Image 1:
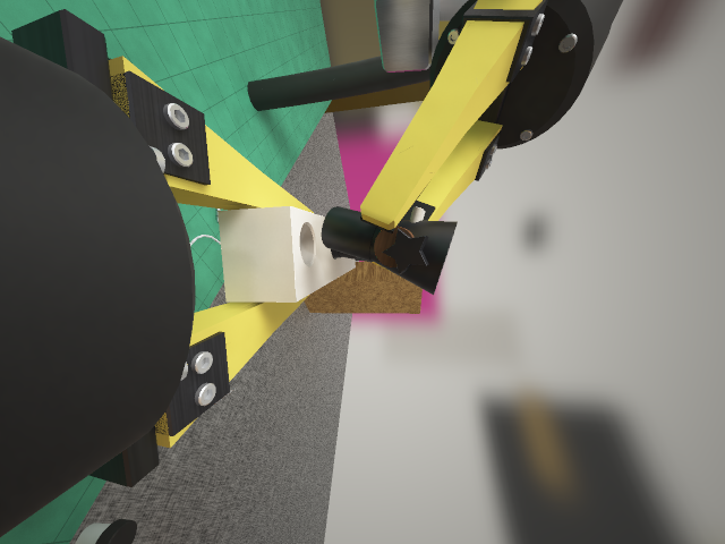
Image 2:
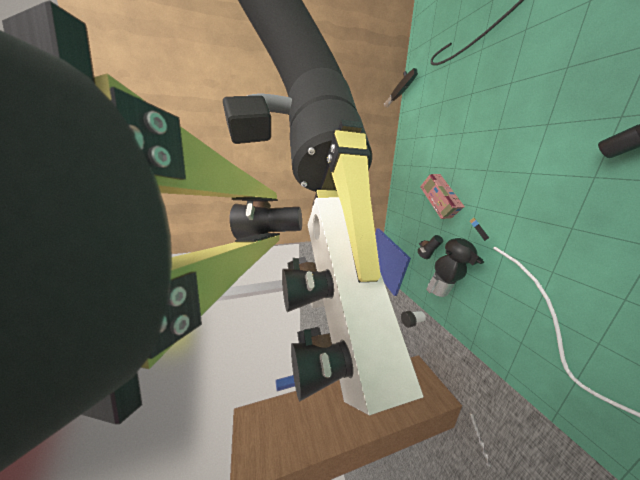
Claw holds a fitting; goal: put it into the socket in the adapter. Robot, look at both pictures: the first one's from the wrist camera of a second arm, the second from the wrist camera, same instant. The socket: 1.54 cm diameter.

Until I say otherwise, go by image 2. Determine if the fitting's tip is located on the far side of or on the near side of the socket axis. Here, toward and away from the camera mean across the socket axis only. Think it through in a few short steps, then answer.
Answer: Image 2: leading end at (300, 218), socket at (316, 227)
Image 1: leading end at (332, 227), socket at (308, 244)
Let g be the gap along the axis, d the offset away from image 2's camera, and s the offset downward in image 2
s ≈ -5.9 mm
In image 2 it looks 9.2 mm out along the axis: 0.96 g + 0.27 d + 0.01 s = 9.2
In image 1 it looks -5.8 mm across the axis (down is positive): 0.85 d + 0.52 s = -5.8
Solving: g = 10.5 mm, d = -3.2 mm
Answer: near side
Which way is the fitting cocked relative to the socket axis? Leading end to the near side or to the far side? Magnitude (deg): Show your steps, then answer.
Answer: If it were straight, the fitting would be seen about 78° from end-on
It's seen about 99° from end-on
Its rear end leans 99 - 78 = 21° to the far side, so its leading end points to the near side
Answer: 21 deg to the near side
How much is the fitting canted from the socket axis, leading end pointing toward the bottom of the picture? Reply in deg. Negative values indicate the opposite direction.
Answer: 1
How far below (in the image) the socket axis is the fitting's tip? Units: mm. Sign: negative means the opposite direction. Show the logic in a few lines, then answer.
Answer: Leading end at (300, 218), socket at (316, 227)
Gap along the axis ≈ 10.5 mm
Pushed straight in, it lands at (317, 217)
Its miss has a component of 9.4 px toward the top of the picture
Scale that way ≈ 1.58 px/mm
Offset = 9.4 / 1.58 = 5.9 mm
Answer: -5.9
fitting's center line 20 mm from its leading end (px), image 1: (385, 242)
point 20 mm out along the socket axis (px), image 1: (360, 242)
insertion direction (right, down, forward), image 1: [-0.99, 0.02, 0.17]
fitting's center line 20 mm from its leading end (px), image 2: (268, 220)
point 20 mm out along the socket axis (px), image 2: (285, 229)
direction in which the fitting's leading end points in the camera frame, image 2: [1.00, -0.04, -0.09]
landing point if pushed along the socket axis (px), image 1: (304, 228)
